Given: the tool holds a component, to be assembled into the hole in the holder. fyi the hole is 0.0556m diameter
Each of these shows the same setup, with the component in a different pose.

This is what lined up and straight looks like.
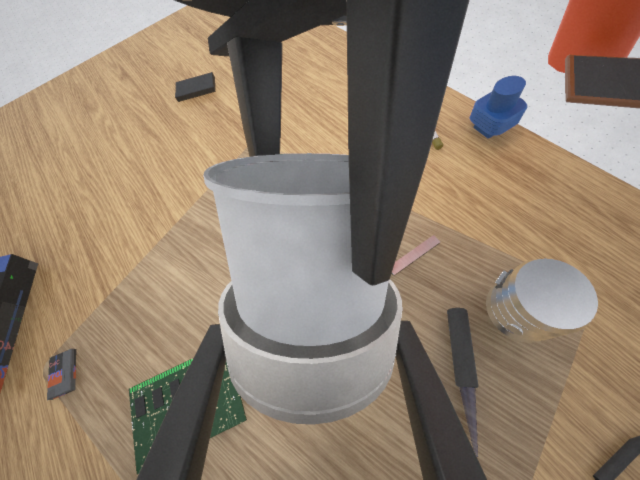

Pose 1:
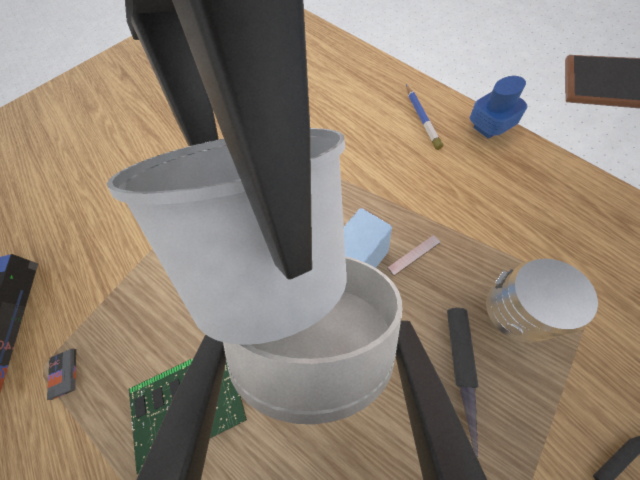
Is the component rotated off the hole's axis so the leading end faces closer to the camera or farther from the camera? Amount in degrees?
Farther, 4 deg
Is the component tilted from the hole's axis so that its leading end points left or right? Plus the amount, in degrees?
Right, 9 deg
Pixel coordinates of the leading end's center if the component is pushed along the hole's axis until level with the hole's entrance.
(272, 297)

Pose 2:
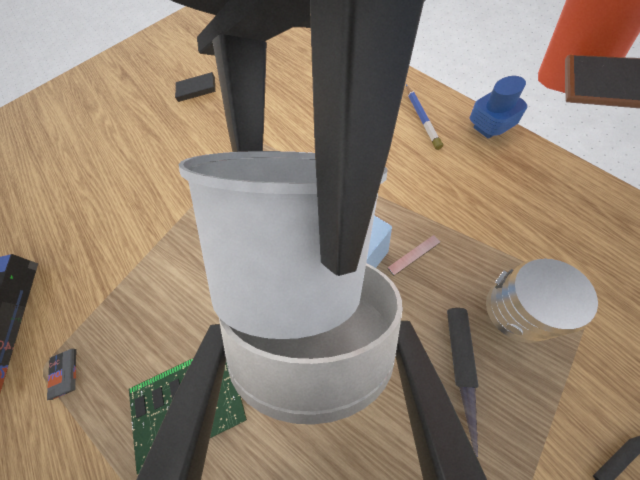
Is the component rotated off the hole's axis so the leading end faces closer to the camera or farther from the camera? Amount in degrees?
Closer, 2 deg
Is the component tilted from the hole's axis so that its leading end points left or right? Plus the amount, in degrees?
Left, 2 deg
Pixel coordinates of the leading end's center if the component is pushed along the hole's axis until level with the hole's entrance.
(288, 291)

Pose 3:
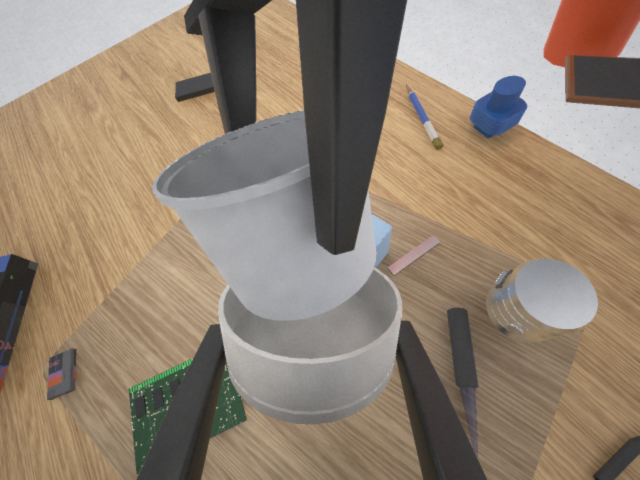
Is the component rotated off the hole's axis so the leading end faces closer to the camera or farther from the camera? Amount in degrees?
Farther, 11 deg
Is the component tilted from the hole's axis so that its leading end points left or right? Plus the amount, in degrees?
Right, 16 deg
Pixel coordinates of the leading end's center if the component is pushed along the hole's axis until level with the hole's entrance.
(305, 283)

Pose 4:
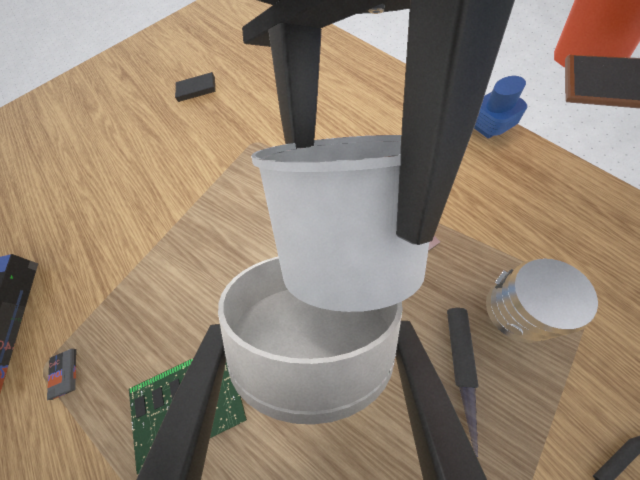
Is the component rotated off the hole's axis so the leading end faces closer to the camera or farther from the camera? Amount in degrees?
0 deg
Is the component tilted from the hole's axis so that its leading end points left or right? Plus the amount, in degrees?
Right, 5 deg
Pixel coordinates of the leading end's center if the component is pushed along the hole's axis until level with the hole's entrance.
(351, 281)

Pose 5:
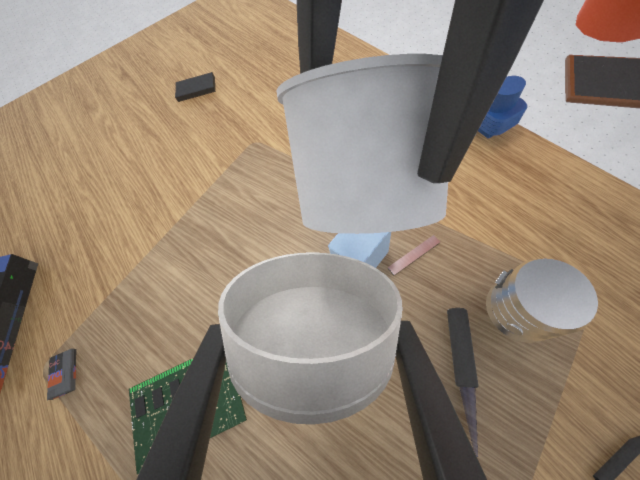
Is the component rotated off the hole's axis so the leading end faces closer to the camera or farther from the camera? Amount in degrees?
Closer, 8 deg
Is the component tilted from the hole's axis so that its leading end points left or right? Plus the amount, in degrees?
Right, 7 deg
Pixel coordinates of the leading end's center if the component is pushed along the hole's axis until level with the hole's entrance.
(366, 270)

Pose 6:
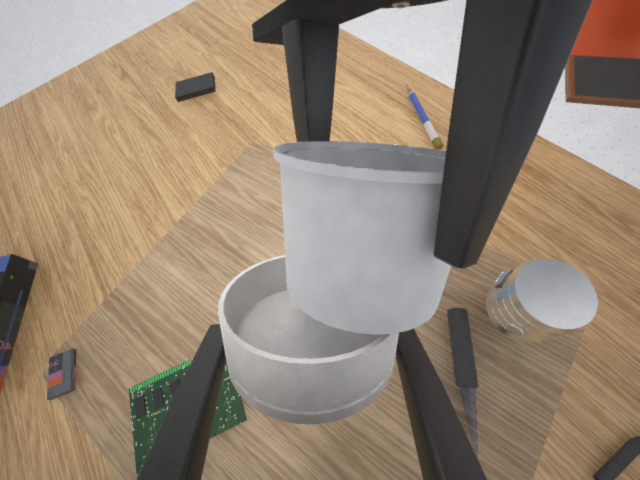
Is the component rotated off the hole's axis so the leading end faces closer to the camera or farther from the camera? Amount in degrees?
Closer, 1 deg
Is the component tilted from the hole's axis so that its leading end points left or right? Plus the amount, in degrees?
Left, 2 deg
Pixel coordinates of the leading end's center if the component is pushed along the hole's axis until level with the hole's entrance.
(360, 294)

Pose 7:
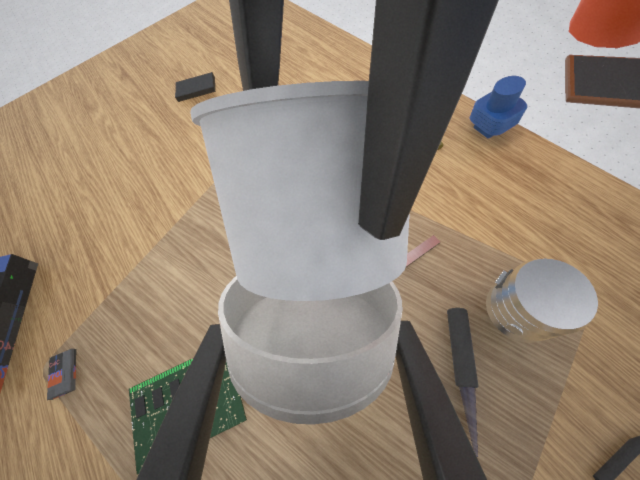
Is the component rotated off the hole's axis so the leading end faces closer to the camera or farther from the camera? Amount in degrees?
Closer, 8 deg
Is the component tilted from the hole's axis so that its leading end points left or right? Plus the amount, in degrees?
Right, 5 deg
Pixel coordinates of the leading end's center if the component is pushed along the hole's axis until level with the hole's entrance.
(320, 304)
